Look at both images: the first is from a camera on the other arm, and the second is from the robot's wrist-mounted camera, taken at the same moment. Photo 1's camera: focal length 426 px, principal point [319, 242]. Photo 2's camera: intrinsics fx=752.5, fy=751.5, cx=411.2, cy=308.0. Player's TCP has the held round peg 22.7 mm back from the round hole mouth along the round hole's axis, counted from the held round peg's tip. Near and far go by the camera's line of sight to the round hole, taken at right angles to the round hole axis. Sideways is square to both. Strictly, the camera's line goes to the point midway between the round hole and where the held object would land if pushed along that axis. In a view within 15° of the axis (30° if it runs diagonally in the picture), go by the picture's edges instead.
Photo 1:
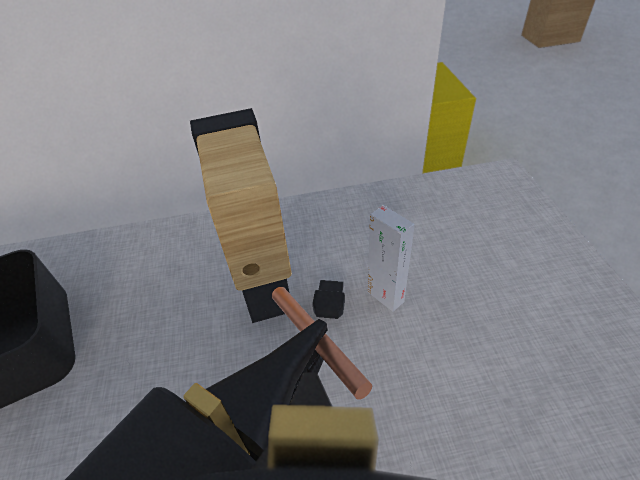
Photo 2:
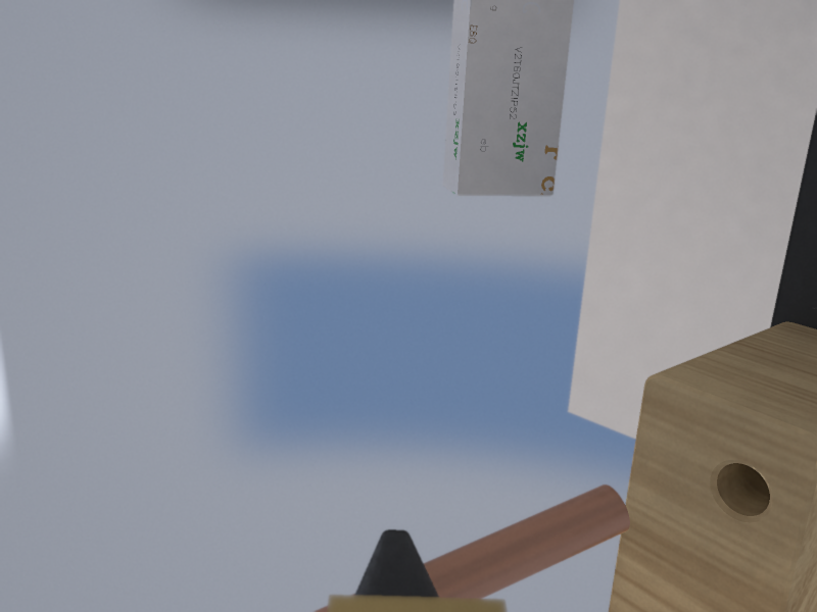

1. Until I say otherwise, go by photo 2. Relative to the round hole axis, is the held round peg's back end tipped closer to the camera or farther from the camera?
farther
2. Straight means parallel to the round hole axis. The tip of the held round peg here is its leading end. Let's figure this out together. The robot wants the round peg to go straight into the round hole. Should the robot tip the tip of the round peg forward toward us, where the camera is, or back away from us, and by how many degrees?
Back away from us, 20 degrees.
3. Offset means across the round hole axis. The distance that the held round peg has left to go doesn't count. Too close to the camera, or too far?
Too far.
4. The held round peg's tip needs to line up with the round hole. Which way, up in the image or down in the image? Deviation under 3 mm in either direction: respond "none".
down
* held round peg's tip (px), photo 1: [279, 293]
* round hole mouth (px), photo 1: [251, 270]
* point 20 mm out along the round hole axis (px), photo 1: [257, 296]
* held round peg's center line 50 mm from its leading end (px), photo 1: [326, 348]
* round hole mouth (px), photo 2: [740, 491]
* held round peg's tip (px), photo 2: [613, 507]
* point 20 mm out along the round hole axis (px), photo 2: [682, 529]
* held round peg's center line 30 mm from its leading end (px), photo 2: [465, 575]
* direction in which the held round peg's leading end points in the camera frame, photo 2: [0.90, -0.29, 0.32]
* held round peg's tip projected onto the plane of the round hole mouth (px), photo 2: [682, 469]
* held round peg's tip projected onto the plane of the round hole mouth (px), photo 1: [270, 264]
